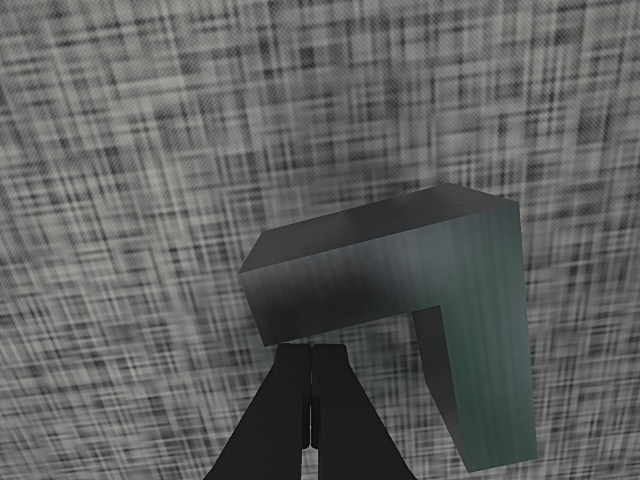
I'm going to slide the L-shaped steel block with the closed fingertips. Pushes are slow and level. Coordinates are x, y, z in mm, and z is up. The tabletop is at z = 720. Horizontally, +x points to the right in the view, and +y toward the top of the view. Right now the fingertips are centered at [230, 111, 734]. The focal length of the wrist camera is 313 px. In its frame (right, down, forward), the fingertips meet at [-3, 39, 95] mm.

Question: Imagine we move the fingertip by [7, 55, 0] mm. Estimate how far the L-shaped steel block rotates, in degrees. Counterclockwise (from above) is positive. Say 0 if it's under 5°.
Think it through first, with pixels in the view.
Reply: The push goes from [311, 367] to [339, 185].
In the view, it goes mostly up.
The center of mass is at [415, 299]. Projected to the push's height, it's at [412, 295].
The push's line passes left of the center of mass.
Pushing up, left of the center of mass, turns it clockwise.
Answer: -46

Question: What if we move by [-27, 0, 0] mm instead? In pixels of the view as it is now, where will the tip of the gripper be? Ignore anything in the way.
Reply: [222, 368]

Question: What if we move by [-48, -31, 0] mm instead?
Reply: [165, 448]
